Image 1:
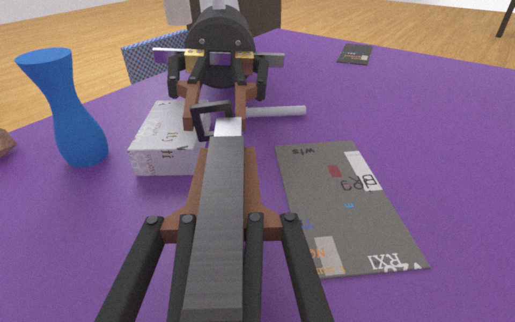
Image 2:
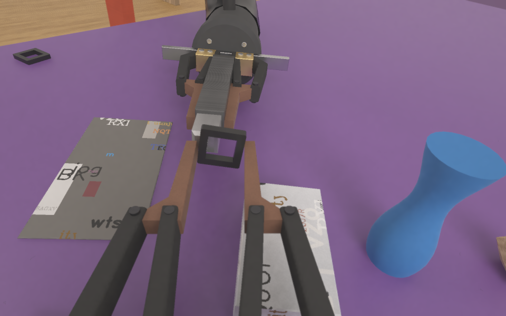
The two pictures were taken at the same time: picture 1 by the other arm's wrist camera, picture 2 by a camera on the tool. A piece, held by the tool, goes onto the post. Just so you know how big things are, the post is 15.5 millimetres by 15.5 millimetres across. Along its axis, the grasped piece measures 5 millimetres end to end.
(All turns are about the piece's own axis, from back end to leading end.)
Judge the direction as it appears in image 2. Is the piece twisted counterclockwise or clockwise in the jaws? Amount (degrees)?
10° clockwise
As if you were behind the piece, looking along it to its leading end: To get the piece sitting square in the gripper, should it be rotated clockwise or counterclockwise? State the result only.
Counterclockwise
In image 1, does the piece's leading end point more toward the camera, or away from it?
Toward
